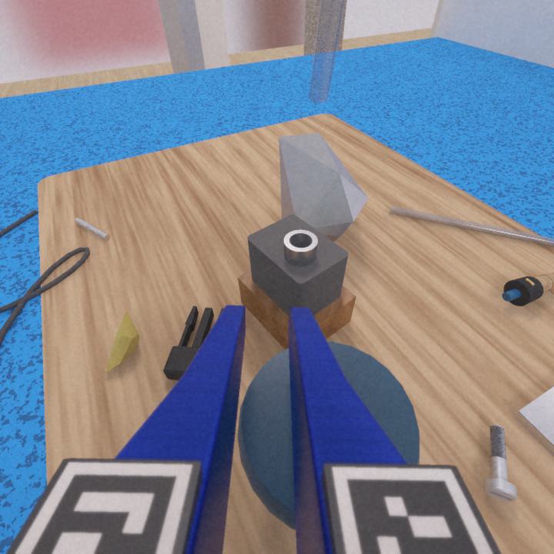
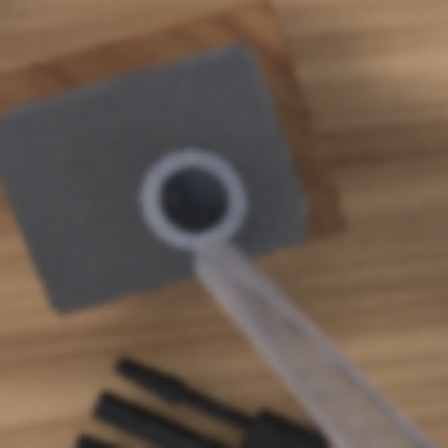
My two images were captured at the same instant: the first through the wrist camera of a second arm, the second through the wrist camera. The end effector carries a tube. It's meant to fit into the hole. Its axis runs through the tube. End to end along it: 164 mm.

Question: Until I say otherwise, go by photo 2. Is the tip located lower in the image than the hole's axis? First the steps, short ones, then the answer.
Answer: Tip at (219, 264), hole at (194, 200)
Gap along the axis ≈ 65.7 mm
Pushed straight in, it lands at (234, 194)
Its miss has a component of 4.8 px toward the top of the picture
Scale that way ≈ 6.06 px/mm
Offset = 4.8 / 6.06 = 0.8 mm
Final answer: no

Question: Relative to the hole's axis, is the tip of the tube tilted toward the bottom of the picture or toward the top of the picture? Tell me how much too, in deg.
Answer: 1° up

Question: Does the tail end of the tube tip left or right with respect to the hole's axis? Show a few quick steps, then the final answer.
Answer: Tip at (219, 264)
50 mm back along its center line: (297, 351)
If it were straight, that would be at (200, 349)
The difference has a component of 96.0 px right
At about 9.89 px/mm, that's 96.0 / 9.89 = 9.7 mm
Its tail end leans asin(9.7 / 50) = 11° that way, so its tip points left
Final answer: right

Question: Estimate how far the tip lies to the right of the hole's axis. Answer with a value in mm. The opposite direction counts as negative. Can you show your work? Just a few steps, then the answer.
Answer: Tip at (219, 264), hole at (194, 200)
Gap along the axis ≈ 65.7 mm
Pushed straight in, it lands at (234, 194)
Its miss has a component of 40.6 px right
Scale that way ≈ 6.26 px/mm
Offset = 40.6 / 6.26 = 6.5 mm
Final answer: 6.5

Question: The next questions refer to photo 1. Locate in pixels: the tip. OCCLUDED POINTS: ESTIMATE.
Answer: (318, 97)

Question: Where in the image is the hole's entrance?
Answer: (300, 240)

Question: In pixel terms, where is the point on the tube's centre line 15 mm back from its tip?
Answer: (326, 46)

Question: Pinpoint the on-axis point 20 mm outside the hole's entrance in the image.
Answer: (302, 205)

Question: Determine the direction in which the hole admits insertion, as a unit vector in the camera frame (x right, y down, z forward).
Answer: [0.02, 0.69, 0.72]

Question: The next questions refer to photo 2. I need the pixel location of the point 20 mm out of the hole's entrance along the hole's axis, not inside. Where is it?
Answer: (187, 218)

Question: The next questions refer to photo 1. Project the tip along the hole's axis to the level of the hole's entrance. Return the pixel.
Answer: (308, 248)
